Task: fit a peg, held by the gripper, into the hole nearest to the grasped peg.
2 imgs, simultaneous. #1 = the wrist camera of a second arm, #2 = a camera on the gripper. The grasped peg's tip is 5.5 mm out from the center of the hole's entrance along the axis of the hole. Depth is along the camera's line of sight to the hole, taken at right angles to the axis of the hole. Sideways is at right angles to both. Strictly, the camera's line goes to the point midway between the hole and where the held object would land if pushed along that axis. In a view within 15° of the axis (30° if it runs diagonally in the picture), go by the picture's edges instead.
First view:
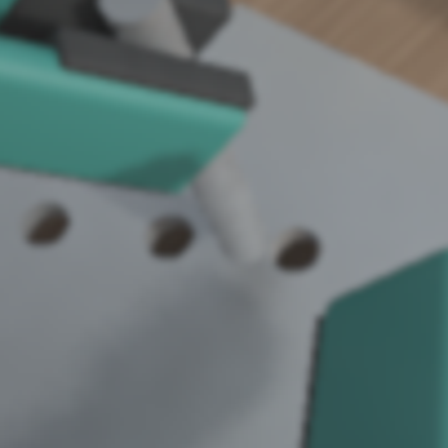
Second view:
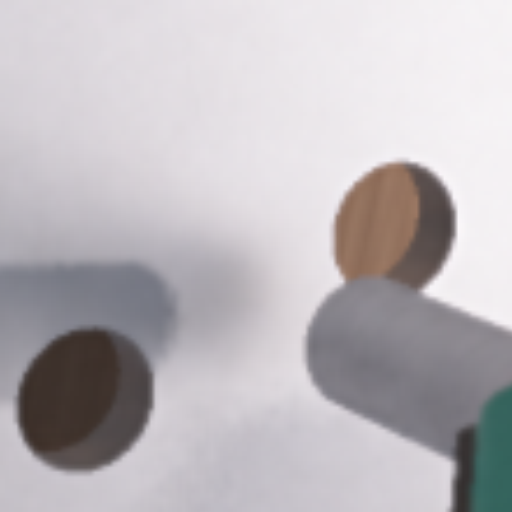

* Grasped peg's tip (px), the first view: [244, 242]
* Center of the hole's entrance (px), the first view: [295, 250]
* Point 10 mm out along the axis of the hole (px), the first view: [282, 218]
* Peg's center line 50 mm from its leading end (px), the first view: [144, 23]
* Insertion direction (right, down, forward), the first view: [0.05, 0.37, 0.93]
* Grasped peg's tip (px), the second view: [365, 343]
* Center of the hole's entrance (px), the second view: [394, 231]
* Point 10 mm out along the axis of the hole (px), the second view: [492, 272]
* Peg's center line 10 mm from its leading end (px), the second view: [458, 384]
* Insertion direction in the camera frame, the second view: [-0.59, -0.26, 0.76]
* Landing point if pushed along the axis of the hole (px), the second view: [314, 318]
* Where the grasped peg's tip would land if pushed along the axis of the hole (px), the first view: [252, 259]
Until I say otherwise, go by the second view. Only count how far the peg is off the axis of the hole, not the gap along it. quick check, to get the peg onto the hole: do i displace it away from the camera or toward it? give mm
away from the camera, 2.5 mm
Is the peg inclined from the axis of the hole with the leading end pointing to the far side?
Yes
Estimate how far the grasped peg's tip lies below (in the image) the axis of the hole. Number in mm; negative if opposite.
6.1
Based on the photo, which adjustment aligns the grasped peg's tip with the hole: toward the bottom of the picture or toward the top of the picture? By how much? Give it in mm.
Up, 6.1 mm
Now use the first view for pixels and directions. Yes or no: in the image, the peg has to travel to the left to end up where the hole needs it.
No
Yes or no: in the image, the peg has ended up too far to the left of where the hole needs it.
Yes
